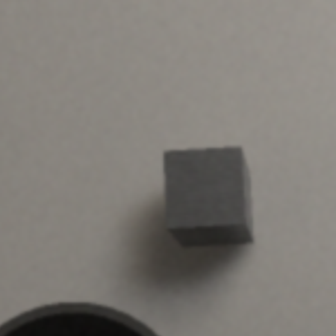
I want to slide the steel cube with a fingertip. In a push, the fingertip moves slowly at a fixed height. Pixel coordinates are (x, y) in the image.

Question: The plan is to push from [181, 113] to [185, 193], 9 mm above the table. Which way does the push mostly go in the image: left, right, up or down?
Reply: down

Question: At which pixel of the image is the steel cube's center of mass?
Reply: [210, 199]

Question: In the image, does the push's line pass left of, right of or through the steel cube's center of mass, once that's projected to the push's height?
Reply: Left of it

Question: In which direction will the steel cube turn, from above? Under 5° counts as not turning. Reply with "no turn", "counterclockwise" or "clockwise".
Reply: counterclockwise
